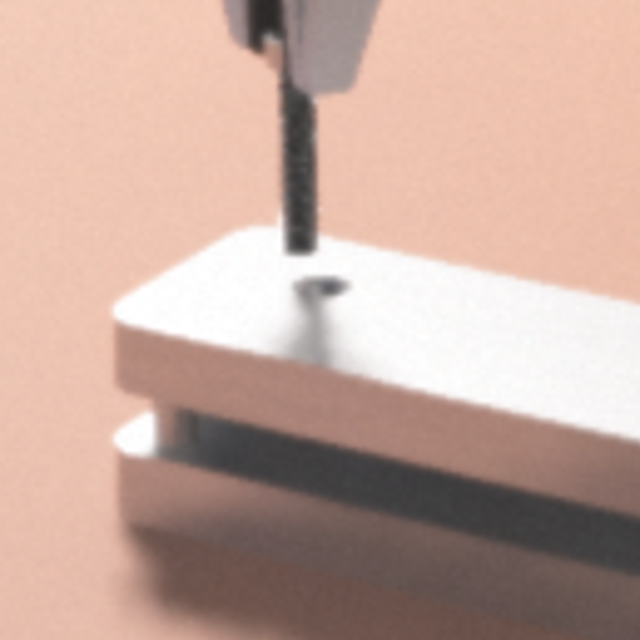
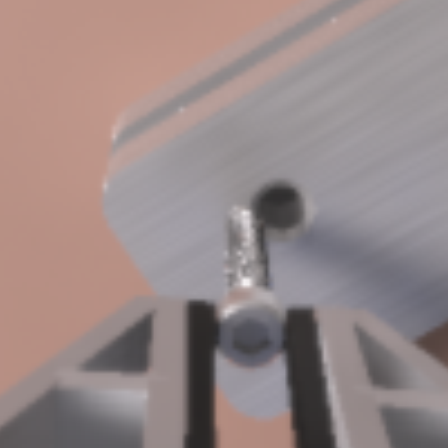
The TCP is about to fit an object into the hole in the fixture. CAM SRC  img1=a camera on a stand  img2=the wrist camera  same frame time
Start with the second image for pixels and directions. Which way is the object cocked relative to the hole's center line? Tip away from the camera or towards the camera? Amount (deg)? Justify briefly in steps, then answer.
Tip at (245, 225)
20 mm back along its center line: (249, 318)
If it were straight, that would be at (250, 311)
The difference has a component of 7.3 px away from the camera
At about 10.99 px/mm, that's 7.3 / 10.99 = 0.7 mm
Its rear end leans asin(0.7 / 20) = 2° that way, so its tip points towards the camera
Final answer: 2 degrees towards
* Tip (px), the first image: (300, 252)
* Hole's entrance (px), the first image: (322, 285)
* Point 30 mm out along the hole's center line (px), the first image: (326, 2)
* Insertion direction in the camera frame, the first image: [-0.01, 0.88, 0.48]
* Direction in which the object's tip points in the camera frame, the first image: [0.02, 0.87, 0.49]
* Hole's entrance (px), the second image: (282, 210)
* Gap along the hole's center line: 2.5 mm
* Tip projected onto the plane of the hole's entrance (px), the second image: (244, 216)
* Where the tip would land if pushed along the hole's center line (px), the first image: (300, 275)
